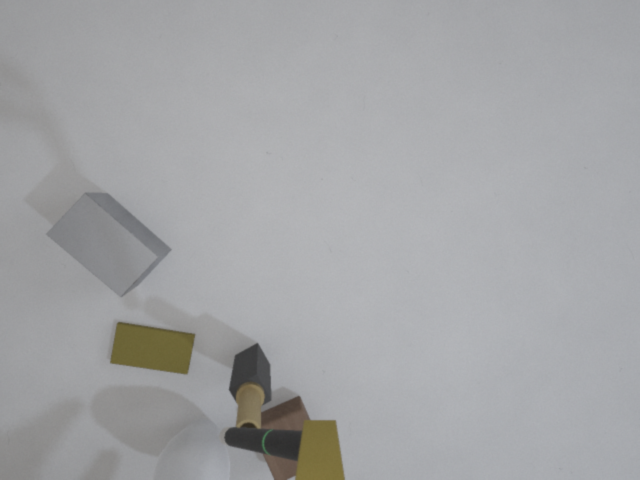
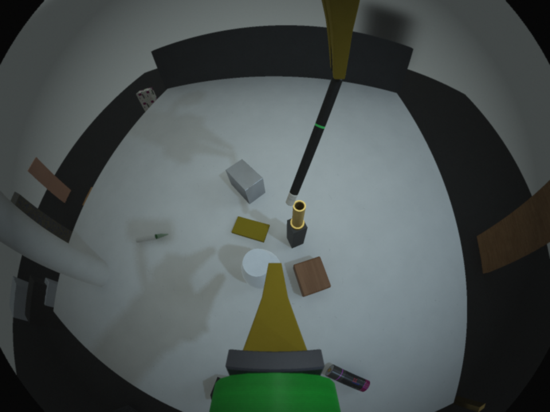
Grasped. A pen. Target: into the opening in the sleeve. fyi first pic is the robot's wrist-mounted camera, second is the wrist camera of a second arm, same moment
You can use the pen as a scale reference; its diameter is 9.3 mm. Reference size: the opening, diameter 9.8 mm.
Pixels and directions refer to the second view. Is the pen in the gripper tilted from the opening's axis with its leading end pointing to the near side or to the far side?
near side
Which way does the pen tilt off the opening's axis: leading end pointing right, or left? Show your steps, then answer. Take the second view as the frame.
Leading end at (289, 203)
50 mm back along its center line: (305, 162)
If it were straight, that would be at (290, 174)
The difference has a component of 15.0 px right
At about 1.11 px/mm, that's 15.0 / 1.11 = 13.5 mm
Its rear end leans asin(13.5 / 50) = 16° that way, so its leading end points left
Answer: left
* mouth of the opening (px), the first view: (247, 431)
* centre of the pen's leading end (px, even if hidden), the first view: (227, 436)
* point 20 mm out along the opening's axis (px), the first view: (246, 451)
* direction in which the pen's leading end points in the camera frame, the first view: [-0.38, 0.33, 0.86]
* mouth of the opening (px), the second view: (299, 205)
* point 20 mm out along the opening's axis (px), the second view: (300, 195)
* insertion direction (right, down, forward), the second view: [0.05, 0.49, 0.87]
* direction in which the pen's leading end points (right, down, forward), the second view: [-0.27, 0.77, 0.58]
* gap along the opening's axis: 3.0 mm
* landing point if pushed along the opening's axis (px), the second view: (289, 205)
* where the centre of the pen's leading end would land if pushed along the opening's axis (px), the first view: (227, 433)
